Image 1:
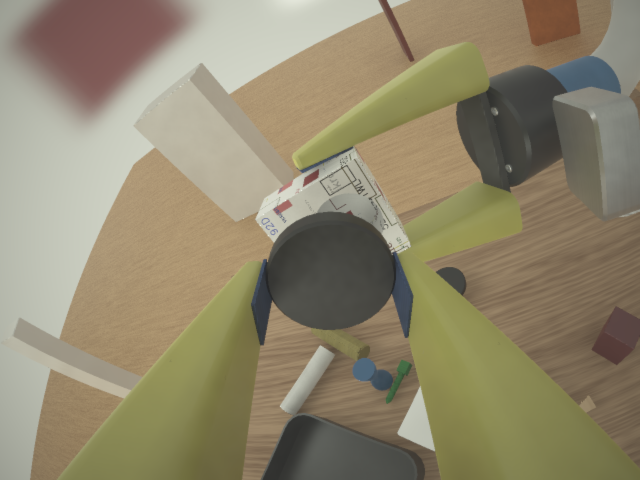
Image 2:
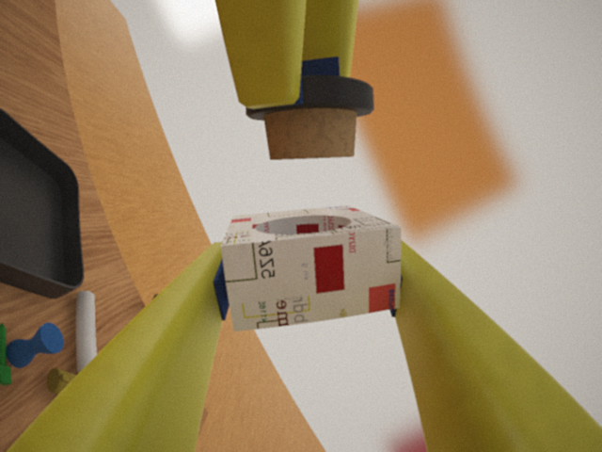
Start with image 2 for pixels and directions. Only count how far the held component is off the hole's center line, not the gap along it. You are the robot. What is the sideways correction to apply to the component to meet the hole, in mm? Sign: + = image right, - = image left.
-4.6 mm

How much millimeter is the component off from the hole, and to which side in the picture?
4.6 mm to the right

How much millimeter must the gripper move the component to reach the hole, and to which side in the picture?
4.6 mm to the left

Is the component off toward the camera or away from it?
away

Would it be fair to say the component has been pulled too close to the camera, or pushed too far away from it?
pushed

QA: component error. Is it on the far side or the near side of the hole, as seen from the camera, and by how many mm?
Far side, 7.8 mm

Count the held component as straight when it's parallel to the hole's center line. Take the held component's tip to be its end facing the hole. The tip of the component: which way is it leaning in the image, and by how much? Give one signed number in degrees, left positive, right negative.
2°

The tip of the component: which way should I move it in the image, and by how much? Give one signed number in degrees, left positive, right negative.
-2°

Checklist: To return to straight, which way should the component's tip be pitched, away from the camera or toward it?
The tip should be pitched 2° toward the camera.

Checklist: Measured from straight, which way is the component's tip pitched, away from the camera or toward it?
The tip is pitched 2° away from the camera.

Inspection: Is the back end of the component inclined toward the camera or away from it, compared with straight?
The back end is inclined 2° toward the camera.
